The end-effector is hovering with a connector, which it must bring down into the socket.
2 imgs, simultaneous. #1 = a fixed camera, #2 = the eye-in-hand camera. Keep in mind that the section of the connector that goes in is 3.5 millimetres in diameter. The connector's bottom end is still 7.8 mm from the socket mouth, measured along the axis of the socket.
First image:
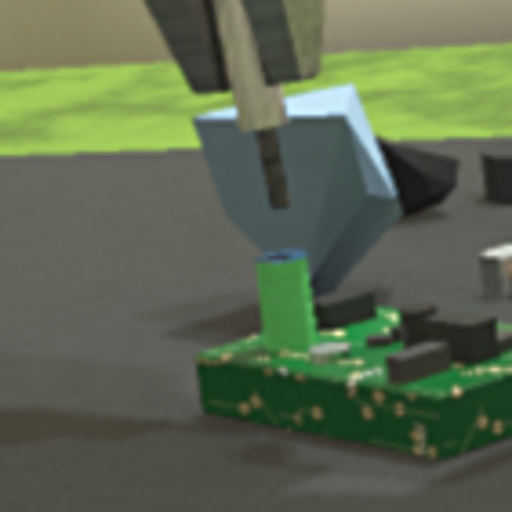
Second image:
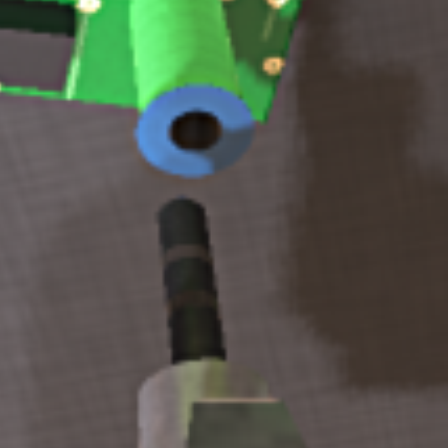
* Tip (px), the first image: [281, 208]
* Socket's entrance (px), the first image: [280, 257]
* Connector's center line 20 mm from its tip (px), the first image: [257, 90]
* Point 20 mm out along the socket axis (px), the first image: [264, 139]
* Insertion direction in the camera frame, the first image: [0.13, 0.99, 0.10]
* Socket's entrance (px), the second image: [195, 131]
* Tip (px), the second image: [180, 209]
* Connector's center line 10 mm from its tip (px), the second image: [196, 338]
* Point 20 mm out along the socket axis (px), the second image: [233, 356]
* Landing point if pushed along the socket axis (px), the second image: [170, 131]
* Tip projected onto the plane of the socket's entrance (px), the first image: [287, 254]
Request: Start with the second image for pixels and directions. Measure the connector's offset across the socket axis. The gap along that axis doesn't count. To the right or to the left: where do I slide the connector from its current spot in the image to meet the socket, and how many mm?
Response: To the right, 2.0 mm
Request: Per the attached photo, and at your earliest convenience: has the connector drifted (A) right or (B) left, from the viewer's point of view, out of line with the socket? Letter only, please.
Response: B
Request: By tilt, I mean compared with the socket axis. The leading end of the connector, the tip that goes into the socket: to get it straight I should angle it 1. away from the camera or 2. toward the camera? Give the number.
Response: 1
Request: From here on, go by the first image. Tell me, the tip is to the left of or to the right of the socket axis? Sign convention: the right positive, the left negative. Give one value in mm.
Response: 1.3
